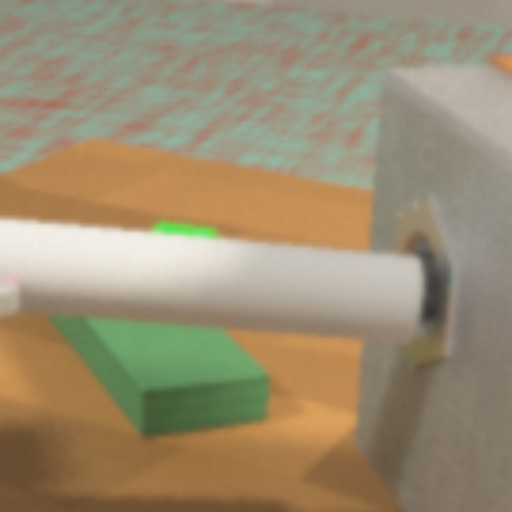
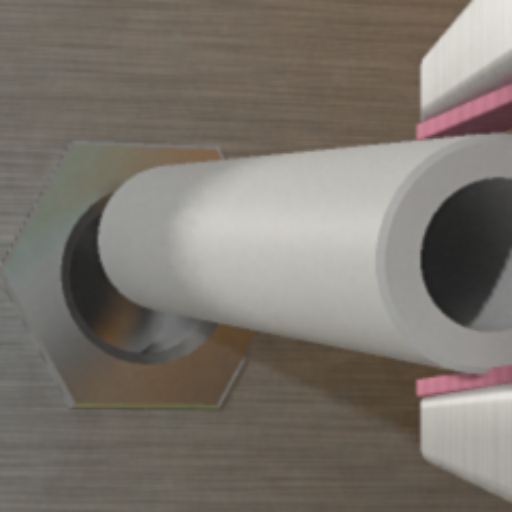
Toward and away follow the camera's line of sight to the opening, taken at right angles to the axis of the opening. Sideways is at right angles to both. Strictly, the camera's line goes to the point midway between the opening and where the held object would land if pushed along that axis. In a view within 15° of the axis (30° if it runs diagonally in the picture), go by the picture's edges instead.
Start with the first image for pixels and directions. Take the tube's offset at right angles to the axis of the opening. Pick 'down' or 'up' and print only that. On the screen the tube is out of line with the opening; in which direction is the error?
down
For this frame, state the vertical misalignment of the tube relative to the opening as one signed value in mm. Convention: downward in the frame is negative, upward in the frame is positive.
-2.7 mm
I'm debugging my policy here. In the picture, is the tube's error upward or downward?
Downward
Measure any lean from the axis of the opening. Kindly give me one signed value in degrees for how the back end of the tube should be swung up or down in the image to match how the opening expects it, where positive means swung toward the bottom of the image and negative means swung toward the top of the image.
+8°
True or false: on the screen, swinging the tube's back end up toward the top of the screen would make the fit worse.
True
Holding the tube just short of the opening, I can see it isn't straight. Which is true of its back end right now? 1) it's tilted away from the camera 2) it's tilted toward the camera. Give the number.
1
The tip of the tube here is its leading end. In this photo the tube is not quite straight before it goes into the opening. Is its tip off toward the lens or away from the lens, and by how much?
Toward the lens, 7°
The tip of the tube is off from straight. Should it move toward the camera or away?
away
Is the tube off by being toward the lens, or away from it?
Toward the lens, 2.8 mm.
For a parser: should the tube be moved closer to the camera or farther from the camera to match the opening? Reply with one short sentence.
It should be moved farther from the camera.
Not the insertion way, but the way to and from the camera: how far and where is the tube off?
2.8 mm too close to the camera
